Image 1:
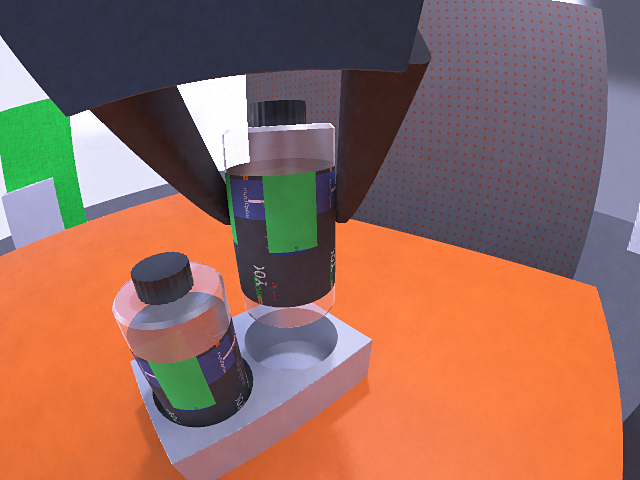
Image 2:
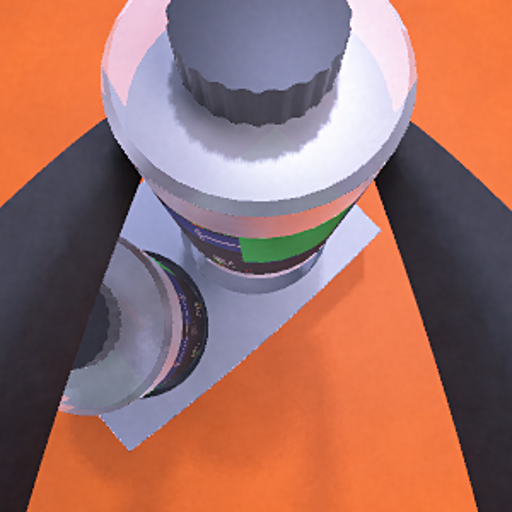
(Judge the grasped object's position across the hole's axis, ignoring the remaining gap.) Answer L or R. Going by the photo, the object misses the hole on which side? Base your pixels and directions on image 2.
R

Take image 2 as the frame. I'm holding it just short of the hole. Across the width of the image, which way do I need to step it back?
To the left.
